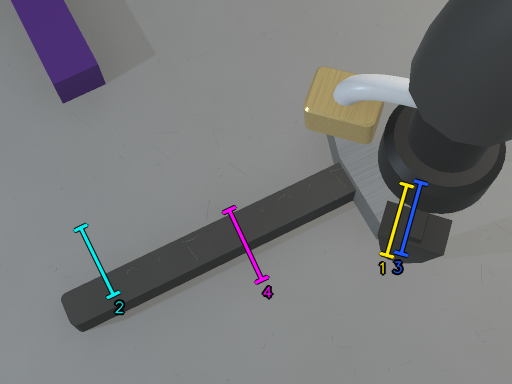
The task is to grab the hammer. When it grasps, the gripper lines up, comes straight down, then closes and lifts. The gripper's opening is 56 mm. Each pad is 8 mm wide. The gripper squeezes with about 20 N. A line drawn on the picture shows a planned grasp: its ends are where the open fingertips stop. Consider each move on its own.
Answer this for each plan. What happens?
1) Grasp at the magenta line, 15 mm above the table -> It swings in the fingers, since they grip too far from its center of mass.
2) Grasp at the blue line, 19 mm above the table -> It slips out as the fingers close.
